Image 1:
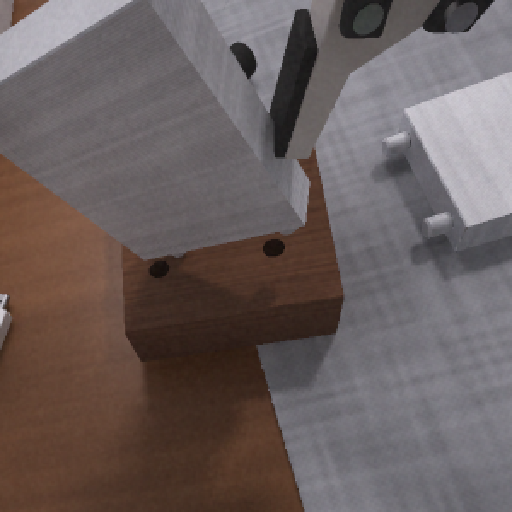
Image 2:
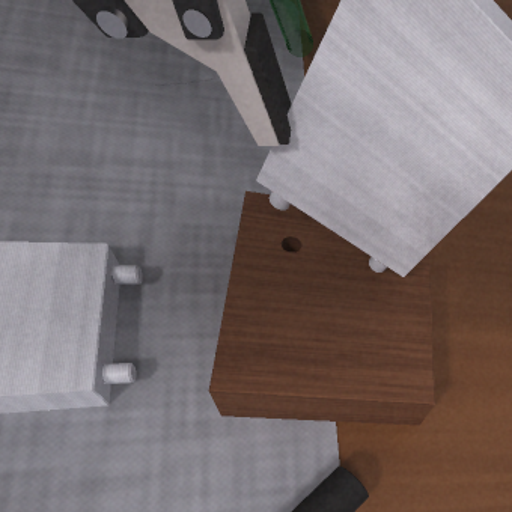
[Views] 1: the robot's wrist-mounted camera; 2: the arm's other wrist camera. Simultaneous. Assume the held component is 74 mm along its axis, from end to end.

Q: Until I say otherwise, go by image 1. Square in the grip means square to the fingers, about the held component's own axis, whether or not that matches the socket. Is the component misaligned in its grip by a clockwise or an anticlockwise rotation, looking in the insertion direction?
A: Clockwise
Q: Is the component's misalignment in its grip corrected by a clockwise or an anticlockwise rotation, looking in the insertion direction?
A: Anticlockwise
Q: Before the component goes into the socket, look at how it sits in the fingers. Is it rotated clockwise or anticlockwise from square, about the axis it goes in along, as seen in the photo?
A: It's rotated clockwise from square.
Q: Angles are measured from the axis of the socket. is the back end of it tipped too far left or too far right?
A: left
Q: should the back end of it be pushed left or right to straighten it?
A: right
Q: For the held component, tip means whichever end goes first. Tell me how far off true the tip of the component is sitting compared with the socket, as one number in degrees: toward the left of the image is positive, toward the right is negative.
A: -23°
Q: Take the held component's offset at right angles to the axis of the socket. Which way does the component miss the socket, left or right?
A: right
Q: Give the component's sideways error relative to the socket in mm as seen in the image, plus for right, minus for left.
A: +6 mm
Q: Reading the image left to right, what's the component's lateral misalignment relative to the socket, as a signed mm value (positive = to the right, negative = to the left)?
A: +6 mm
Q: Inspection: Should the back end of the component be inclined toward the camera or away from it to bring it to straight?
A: The back end should be inclined 3° away from the camera.
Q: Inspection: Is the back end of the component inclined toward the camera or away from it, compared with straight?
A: The back end is inclined 3° toward the camera.
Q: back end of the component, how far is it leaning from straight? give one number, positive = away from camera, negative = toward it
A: -3°
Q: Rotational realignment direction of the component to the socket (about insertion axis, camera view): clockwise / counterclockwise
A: counterclockwise
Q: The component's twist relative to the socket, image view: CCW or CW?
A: CW
